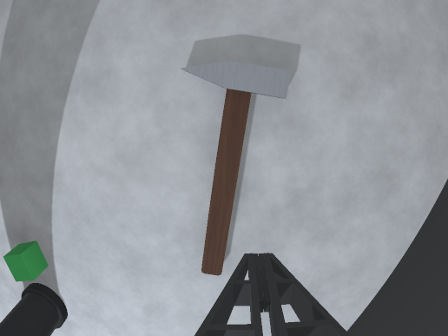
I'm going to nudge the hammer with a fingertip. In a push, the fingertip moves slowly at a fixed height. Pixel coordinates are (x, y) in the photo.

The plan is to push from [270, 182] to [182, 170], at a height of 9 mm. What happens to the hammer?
It slides, and turns clockwise by about 35° (seen from above).
